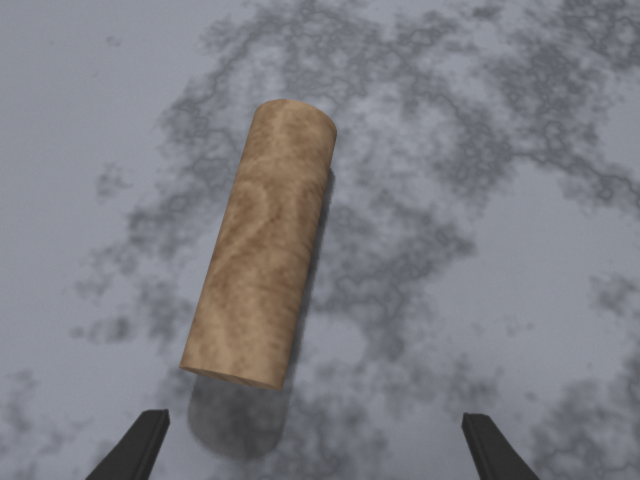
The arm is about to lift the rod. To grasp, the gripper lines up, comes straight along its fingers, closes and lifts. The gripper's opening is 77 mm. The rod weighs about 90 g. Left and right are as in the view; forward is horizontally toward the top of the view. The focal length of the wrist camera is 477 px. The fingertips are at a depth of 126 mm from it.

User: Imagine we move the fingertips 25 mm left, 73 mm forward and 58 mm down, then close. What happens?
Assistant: It's held firmly, and lifts cleanly.

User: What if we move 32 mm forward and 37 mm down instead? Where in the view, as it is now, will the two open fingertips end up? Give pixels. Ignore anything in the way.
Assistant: [209, 323] and [422, 326]

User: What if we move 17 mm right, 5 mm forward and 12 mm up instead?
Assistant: [227, 393] and [543, 397]
